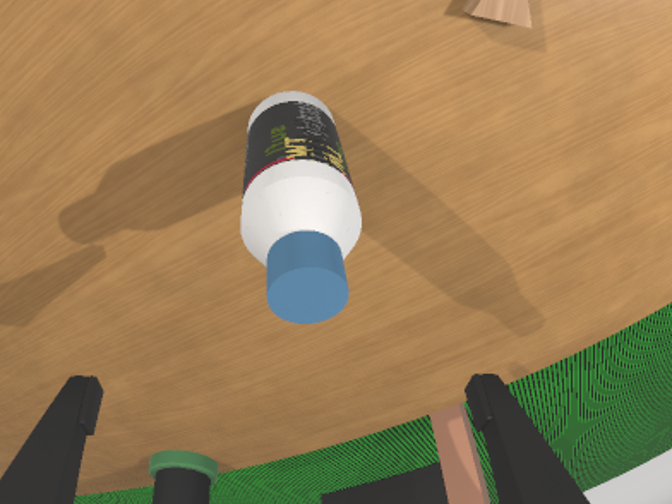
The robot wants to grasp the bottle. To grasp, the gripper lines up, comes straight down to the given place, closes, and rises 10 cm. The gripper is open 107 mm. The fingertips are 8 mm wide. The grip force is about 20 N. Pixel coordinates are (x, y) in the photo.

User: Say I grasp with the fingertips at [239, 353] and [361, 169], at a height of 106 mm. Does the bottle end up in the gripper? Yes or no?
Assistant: Yes
